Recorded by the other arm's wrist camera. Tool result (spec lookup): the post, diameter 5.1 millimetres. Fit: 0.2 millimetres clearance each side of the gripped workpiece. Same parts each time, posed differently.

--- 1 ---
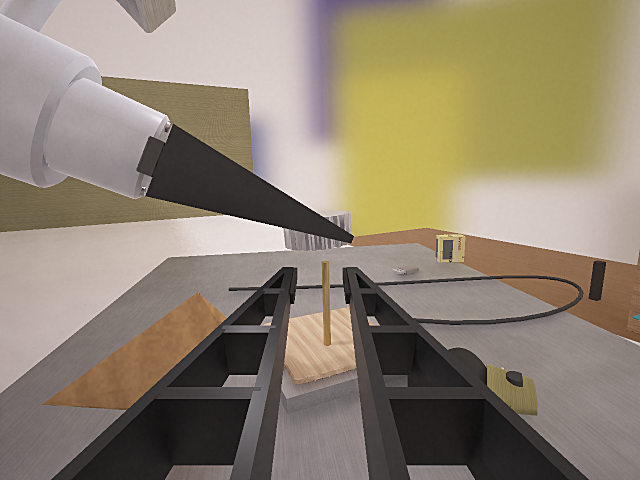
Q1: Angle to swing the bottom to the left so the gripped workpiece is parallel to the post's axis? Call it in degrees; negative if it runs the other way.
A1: 4
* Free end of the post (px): (325, 261)
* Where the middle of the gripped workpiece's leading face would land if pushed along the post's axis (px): (319, 262)

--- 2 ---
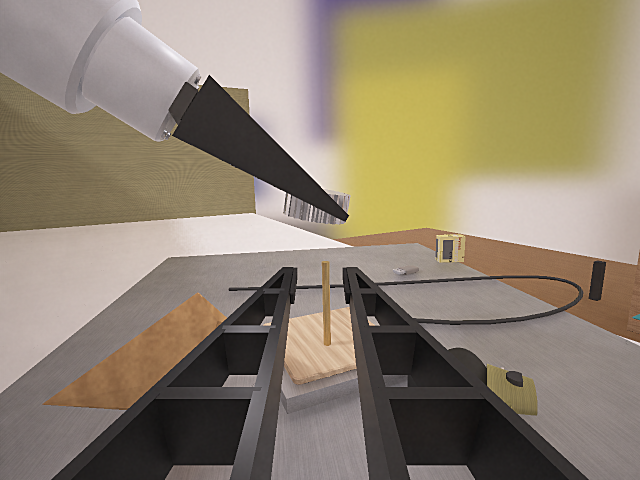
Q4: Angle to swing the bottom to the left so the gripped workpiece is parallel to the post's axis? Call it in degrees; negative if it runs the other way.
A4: -11
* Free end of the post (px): (325, 261)
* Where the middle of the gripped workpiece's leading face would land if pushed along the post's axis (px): (315, 256)

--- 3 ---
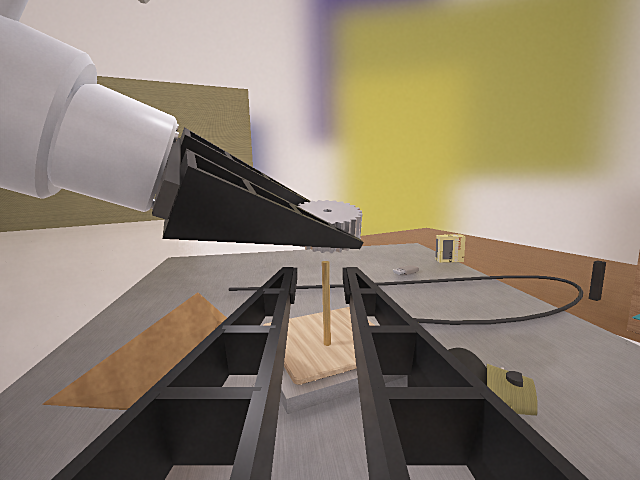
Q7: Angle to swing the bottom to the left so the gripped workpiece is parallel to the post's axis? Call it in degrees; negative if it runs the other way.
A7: -3
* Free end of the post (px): (325, 261)
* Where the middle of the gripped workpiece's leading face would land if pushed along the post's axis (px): (327, 261)

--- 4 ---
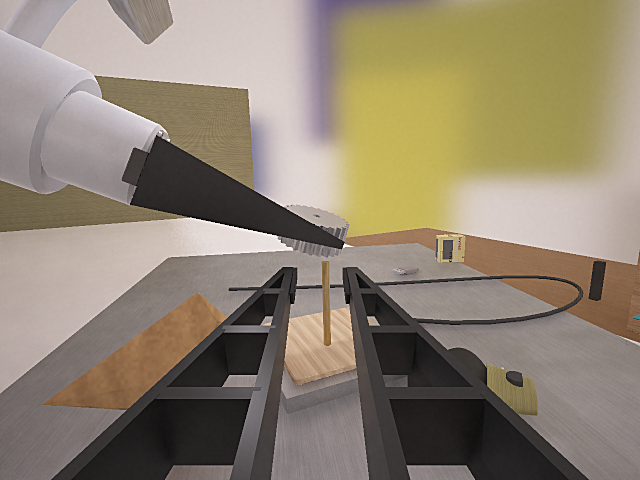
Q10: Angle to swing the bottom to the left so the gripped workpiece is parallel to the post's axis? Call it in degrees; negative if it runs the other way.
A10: -16
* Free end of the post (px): (325, 261)
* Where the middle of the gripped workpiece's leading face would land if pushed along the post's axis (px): (310, 261)

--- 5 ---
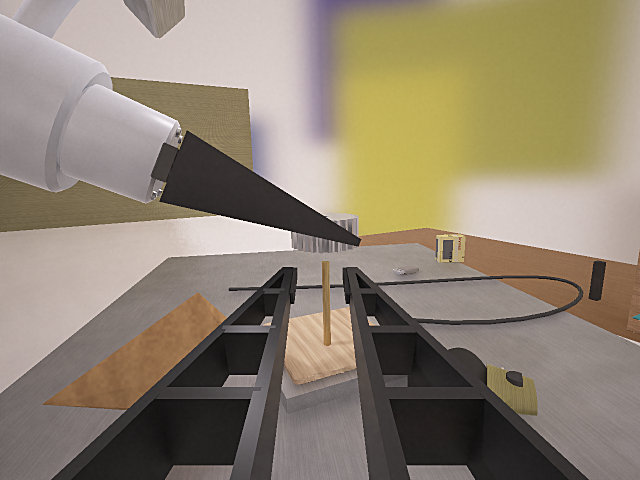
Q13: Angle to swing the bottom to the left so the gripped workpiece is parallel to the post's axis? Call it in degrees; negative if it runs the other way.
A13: 0
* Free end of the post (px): (325, 261)
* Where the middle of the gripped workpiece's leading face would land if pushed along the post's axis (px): (325, 261)

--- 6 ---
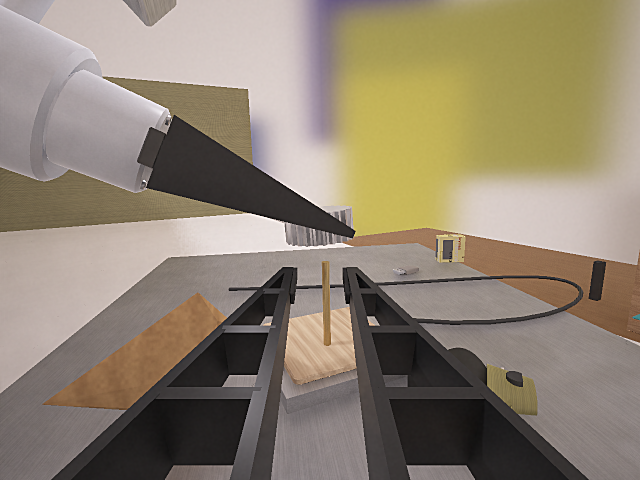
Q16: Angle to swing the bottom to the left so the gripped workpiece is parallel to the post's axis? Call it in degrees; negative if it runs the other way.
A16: 4
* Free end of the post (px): (325, 261)
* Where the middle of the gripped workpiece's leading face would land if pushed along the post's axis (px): (320, 262)

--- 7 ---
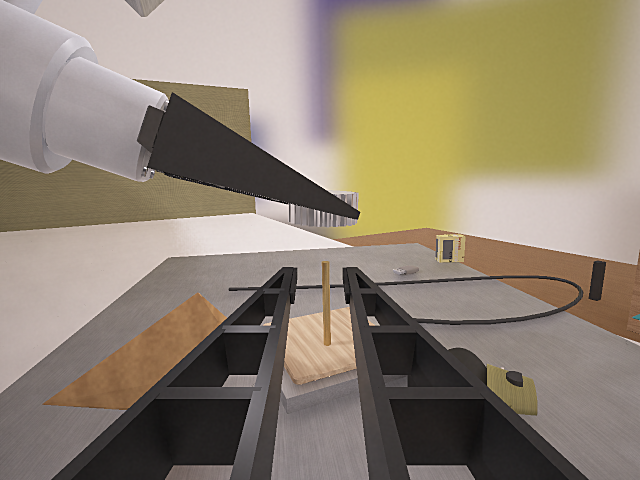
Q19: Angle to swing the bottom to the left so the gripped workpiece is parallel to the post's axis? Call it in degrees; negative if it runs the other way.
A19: -3
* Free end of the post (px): (325, 261)
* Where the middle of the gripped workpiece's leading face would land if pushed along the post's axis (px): (323, 262)

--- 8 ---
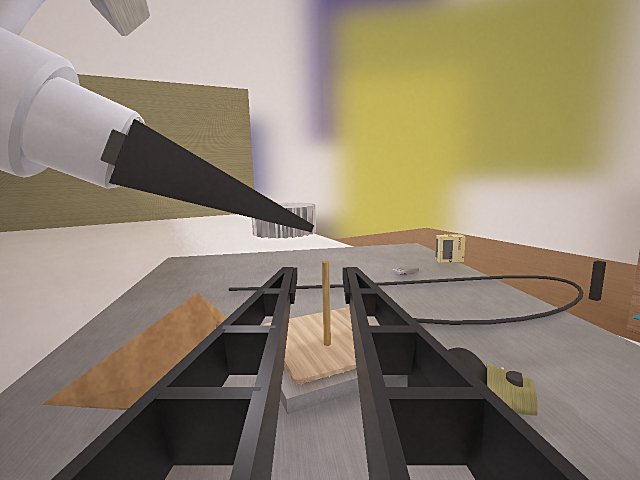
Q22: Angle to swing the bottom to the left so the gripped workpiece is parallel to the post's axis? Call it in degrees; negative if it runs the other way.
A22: 0
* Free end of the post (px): (325, 261)
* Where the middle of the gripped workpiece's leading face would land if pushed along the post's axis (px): (285, 257)
